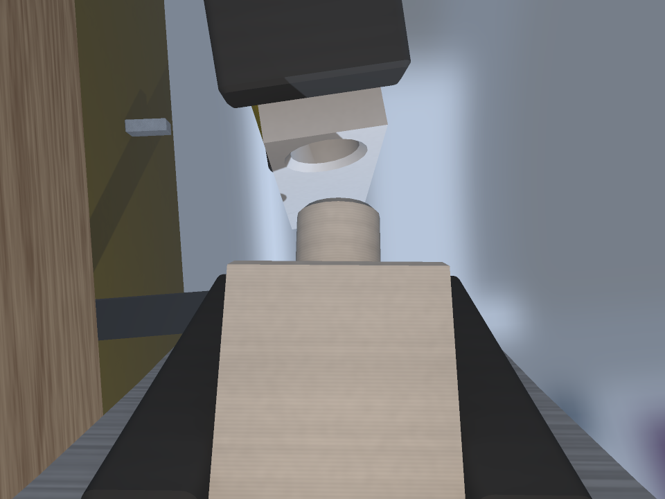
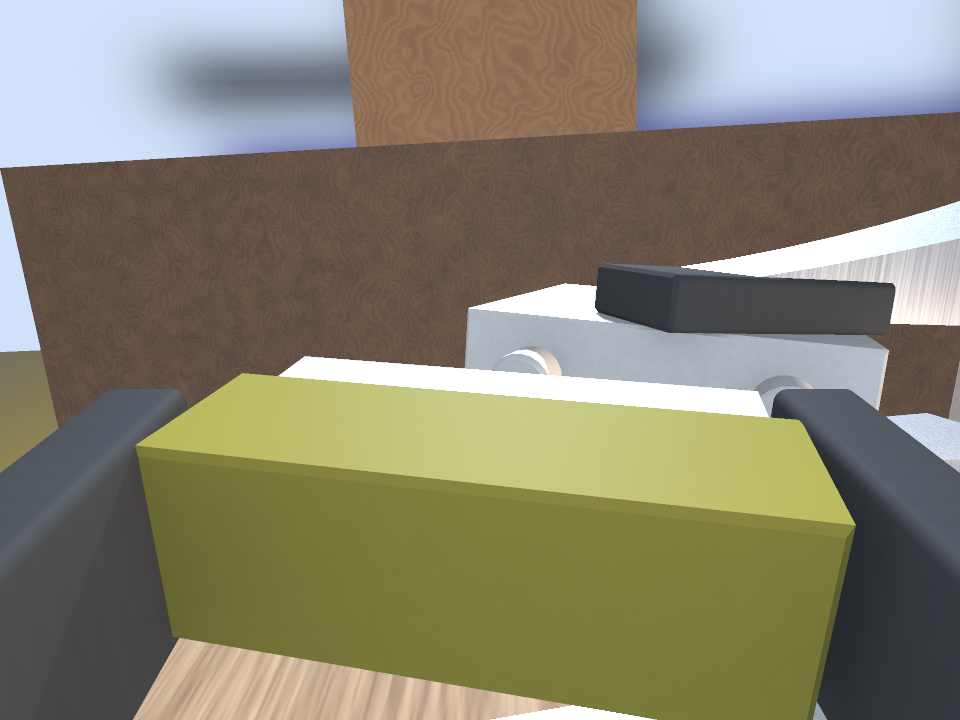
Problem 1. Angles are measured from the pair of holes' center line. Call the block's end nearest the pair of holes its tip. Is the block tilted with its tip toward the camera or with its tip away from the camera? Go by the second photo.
It's tilted 9° with its tip toward the camera.
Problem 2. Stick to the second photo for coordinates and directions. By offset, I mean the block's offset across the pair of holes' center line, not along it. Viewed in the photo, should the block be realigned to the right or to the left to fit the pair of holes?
Left
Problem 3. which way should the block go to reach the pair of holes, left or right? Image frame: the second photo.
left
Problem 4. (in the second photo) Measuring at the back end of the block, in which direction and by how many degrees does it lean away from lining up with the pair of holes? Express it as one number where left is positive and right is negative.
-9°
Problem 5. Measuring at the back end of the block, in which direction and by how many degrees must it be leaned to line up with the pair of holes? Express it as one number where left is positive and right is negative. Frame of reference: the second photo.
+9°
